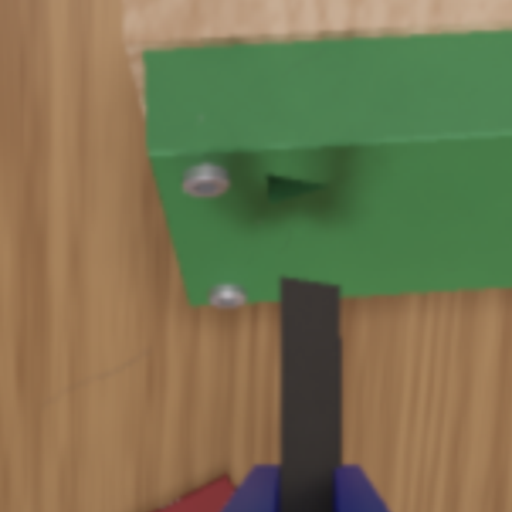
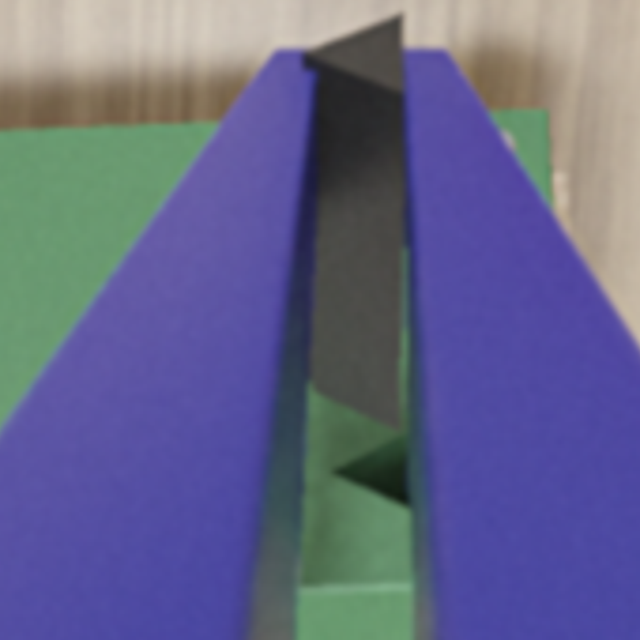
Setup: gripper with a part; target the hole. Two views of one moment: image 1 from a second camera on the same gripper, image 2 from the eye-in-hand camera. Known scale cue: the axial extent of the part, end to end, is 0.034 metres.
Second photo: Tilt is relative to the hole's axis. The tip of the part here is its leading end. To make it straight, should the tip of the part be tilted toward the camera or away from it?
The tip should be tilted 5° away from the camera.
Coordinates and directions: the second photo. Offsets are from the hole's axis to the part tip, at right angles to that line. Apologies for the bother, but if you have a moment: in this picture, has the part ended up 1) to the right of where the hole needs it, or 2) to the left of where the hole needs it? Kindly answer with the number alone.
2
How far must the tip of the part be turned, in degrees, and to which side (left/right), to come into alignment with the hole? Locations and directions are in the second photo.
4 degrees, right
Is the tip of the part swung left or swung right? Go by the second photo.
It's swung left.
